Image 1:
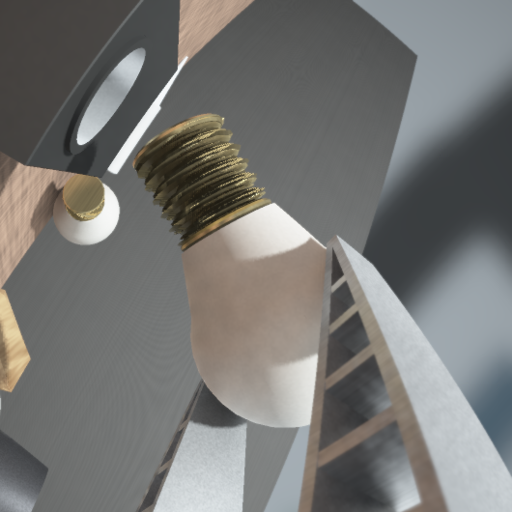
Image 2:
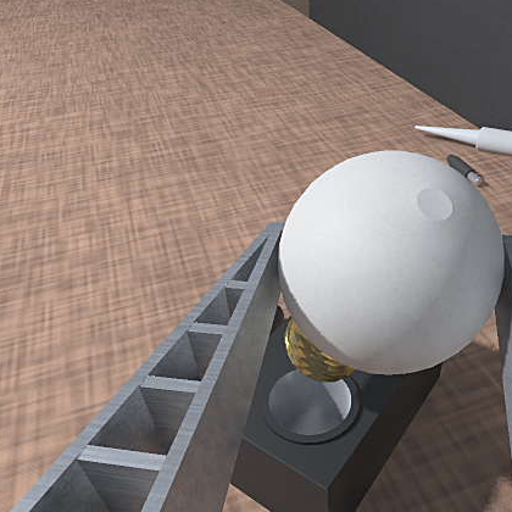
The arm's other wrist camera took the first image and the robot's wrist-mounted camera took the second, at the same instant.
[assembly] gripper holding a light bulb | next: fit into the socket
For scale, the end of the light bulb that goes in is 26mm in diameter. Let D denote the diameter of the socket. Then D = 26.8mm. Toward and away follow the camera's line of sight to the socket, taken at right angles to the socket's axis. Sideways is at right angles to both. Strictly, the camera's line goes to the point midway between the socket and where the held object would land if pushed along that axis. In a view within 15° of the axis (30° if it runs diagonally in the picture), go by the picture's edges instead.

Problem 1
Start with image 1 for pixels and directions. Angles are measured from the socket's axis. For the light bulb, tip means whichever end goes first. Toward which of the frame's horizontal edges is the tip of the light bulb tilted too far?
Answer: Toward the top edge
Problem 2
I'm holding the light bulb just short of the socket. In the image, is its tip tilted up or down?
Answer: Up
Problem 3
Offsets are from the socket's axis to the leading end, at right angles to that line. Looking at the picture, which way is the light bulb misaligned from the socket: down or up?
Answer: Down
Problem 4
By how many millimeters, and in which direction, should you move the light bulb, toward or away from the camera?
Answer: 9.3 mm toward the camera
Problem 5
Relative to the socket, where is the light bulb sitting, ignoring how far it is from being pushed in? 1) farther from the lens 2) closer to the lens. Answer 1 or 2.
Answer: 1
